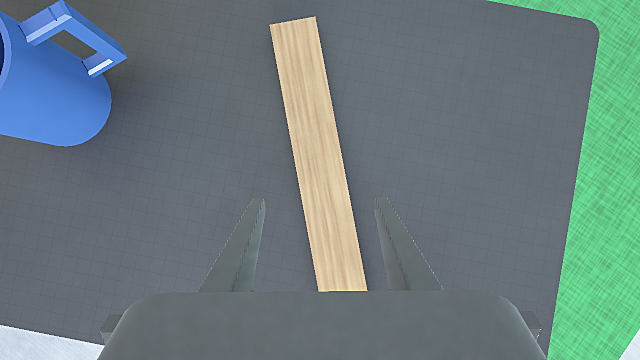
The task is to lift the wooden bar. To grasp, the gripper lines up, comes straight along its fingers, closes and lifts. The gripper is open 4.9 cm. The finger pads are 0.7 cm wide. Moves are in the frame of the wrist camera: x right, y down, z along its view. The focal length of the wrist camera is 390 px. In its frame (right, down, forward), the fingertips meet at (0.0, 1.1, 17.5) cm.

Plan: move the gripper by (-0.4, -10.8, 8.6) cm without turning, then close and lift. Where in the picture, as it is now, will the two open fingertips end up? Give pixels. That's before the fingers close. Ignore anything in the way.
(276, 34) and (350, 34)

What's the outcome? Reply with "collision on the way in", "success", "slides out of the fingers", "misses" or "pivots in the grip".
misses

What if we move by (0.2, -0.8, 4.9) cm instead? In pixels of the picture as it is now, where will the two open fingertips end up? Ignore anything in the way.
(280, 184) and (365, 183)

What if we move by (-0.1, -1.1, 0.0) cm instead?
(262, 179) and (372, 178)
